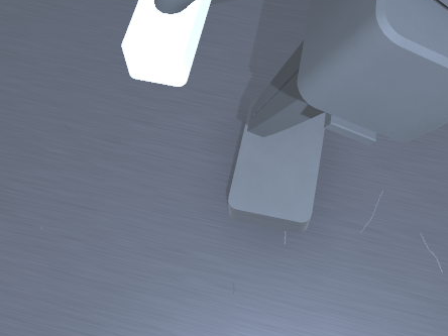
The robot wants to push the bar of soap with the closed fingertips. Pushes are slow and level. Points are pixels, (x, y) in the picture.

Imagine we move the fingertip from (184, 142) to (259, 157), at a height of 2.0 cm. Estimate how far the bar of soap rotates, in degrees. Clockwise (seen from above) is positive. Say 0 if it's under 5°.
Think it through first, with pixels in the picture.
In the picture, it goes mostly right.
The center of mass is at (278, 163).
The push's line passes through the center of mass.
Pushing right, through the center of mass, slides it with almost no turn.
Answer: 0
